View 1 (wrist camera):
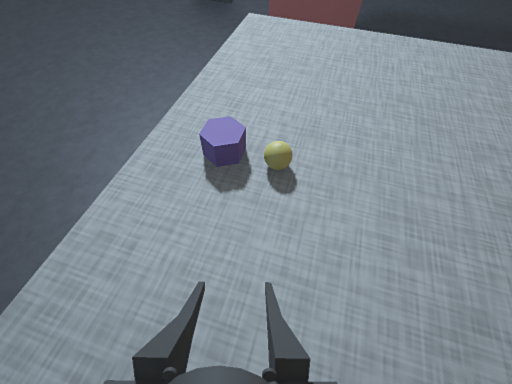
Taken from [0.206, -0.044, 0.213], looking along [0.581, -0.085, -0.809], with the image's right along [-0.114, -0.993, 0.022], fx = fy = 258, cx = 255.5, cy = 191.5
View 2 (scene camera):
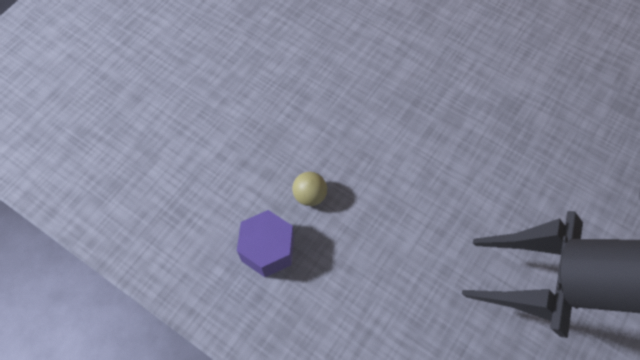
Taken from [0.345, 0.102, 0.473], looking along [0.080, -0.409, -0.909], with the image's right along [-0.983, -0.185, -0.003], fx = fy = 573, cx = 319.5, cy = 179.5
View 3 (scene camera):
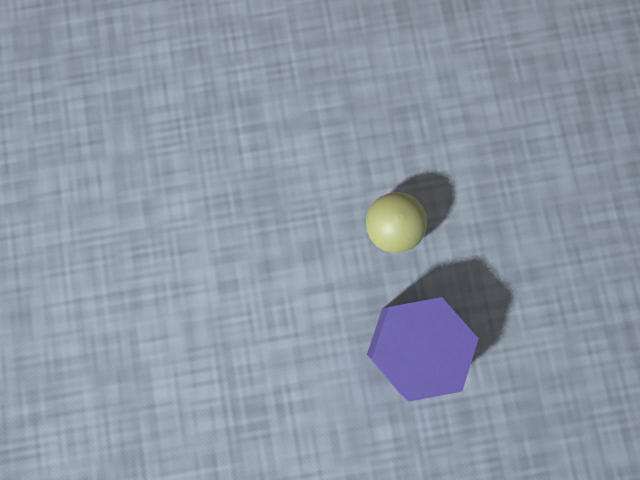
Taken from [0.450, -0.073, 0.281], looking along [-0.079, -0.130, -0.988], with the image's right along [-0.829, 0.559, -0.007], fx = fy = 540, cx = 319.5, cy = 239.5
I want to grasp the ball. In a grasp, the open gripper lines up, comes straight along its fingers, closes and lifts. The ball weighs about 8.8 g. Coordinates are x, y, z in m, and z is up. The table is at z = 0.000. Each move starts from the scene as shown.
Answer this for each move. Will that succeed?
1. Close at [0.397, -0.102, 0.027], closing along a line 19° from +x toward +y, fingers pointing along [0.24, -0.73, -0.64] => No
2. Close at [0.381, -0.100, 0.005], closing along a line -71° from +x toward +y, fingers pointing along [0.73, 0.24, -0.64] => No
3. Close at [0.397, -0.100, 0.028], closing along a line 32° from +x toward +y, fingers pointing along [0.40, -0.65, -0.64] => No
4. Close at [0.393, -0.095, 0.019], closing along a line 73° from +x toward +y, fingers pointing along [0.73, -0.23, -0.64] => Yes
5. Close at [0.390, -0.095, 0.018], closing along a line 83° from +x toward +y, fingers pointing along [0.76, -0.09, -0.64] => Yes
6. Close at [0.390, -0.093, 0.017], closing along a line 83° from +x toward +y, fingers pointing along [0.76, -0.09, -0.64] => Yes
